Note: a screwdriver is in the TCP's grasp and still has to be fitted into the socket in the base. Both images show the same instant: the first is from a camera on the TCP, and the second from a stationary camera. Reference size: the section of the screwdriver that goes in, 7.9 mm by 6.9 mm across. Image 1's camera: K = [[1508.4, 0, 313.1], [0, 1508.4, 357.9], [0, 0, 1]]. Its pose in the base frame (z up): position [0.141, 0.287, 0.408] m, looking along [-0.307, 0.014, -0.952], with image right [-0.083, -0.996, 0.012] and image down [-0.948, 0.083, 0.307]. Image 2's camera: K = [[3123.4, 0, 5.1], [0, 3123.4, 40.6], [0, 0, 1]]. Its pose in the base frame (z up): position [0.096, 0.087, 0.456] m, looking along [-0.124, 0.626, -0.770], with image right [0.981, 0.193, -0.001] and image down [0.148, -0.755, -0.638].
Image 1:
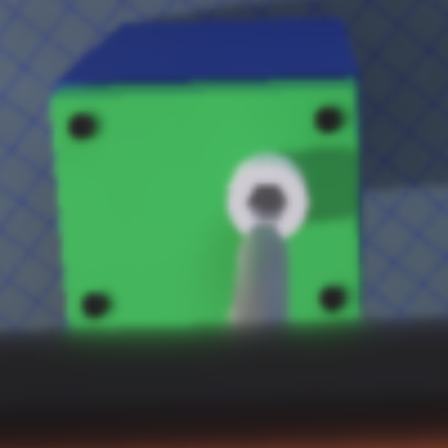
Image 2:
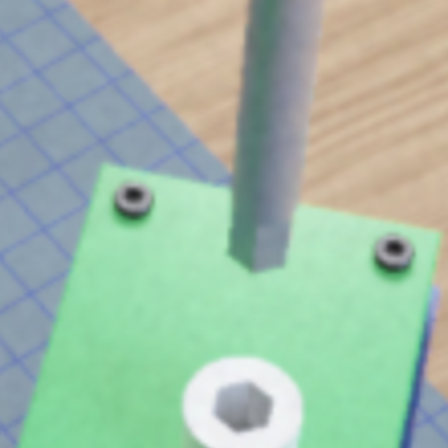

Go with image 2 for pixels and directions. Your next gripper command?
It's lined up and straight, so slide it straight in.
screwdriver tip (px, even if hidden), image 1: (264, 244)
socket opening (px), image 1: (267, 202)
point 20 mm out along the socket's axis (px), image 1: (265, 227)
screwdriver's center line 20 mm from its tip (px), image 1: (262, 275)
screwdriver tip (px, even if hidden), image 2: (259, 249)
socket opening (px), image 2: (243, 406)
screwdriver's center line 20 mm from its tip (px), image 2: (270, 143)
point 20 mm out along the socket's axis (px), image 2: (252, 313)
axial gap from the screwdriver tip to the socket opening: 33 mm
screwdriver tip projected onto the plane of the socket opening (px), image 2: (242, 406)
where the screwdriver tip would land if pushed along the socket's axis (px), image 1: (267, 203)
